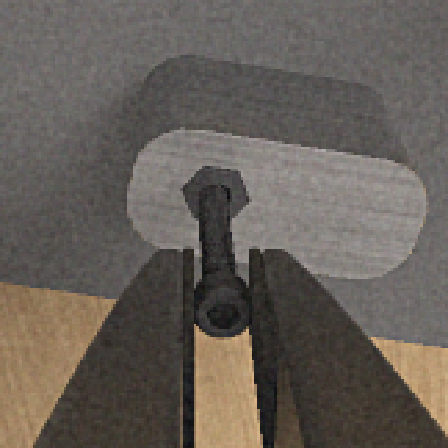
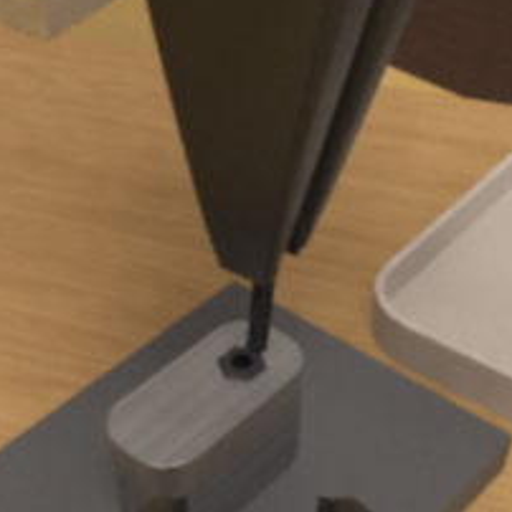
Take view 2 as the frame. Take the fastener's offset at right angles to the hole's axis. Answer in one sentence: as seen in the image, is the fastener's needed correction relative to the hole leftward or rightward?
Its needed correction is leftward.

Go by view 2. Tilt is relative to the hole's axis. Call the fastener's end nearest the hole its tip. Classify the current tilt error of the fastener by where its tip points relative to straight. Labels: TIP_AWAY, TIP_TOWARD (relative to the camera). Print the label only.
TIP_AWAY

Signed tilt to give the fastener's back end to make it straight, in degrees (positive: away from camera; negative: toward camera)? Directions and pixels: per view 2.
+4°

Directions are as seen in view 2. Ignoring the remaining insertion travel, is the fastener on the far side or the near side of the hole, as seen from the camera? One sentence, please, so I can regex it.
It is on the near side.

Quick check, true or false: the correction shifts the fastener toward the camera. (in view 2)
False

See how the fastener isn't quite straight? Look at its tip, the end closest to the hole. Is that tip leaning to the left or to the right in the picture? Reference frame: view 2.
Left
